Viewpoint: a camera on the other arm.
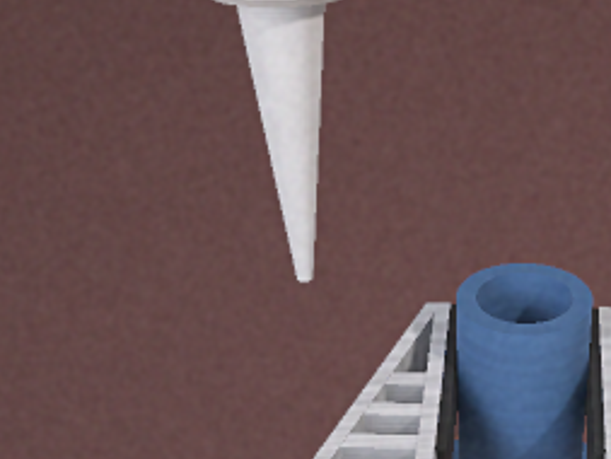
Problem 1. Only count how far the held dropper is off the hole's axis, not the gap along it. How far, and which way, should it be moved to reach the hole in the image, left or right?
24.8 mm right

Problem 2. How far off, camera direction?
5.8 mm too far from the camera.

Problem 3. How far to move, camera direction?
5.8 mm toward the camera.

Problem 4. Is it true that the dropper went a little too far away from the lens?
Yes

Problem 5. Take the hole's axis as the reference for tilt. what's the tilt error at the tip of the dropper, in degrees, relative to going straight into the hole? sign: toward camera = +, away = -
+4°

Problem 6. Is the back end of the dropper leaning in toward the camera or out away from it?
away

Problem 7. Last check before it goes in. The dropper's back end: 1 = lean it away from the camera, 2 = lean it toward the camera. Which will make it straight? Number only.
2
